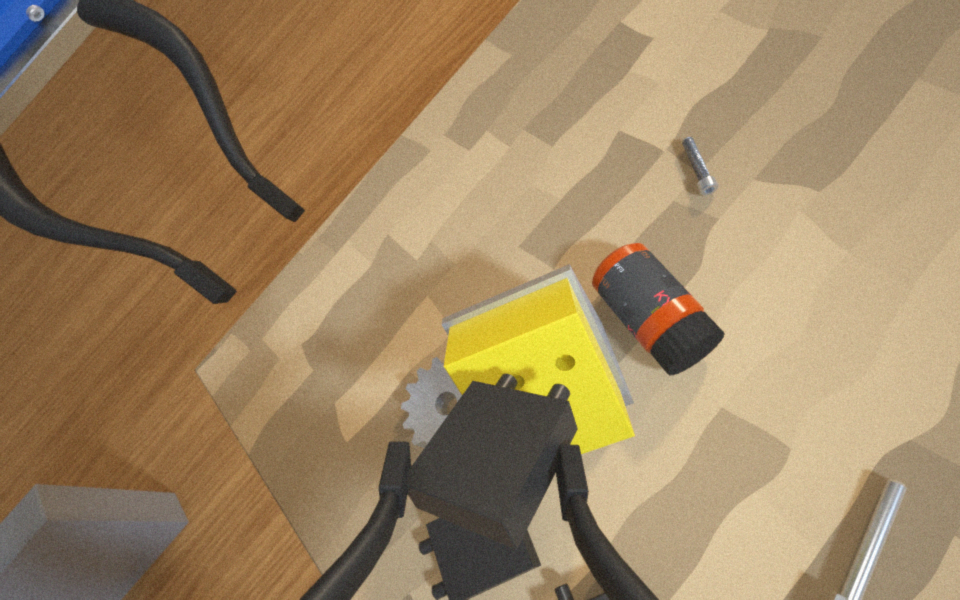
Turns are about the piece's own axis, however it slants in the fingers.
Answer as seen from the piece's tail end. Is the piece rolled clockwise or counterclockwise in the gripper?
Counterclockwise
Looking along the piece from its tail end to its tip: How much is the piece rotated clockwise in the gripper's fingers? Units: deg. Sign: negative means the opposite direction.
-21
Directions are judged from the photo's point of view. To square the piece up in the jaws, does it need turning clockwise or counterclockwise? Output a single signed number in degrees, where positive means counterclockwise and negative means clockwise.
-21
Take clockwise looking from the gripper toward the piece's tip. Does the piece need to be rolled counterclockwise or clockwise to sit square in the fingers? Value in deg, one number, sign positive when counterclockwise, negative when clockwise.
-21
